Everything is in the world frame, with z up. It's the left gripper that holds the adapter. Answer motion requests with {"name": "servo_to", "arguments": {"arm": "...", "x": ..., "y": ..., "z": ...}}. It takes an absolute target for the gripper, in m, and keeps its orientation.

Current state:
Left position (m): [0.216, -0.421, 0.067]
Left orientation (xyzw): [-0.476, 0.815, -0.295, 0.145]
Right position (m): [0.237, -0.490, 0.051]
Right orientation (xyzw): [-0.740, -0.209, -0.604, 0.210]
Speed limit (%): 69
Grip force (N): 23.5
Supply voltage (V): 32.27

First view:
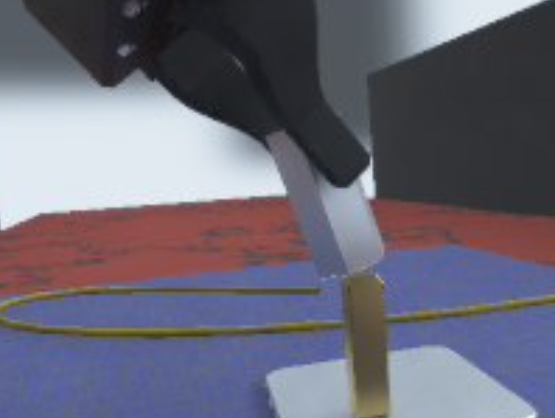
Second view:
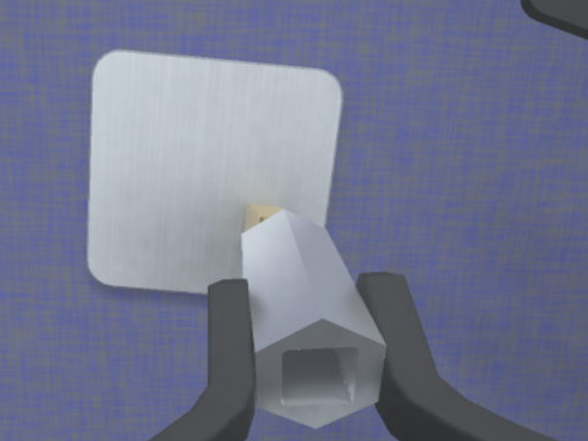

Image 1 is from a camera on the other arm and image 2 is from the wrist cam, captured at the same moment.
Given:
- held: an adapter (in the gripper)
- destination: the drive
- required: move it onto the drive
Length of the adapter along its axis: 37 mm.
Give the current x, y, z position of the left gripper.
[0.216, -0.421, 0.067]

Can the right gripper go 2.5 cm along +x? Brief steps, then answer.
Now at [0.237, -0.490, 0.051]
Move by [0.025, 0.000, 0.000]
x: 0.237 + 0.025 = 0.262
y: -0.490 + 0.000 = -0.490
z: 0.051 + 0.000 = 0.051
So: {"name": "servo_to", "arguments": {"arm": "right", "x": 0.262, "y": -0.490, "z": 0.051}}
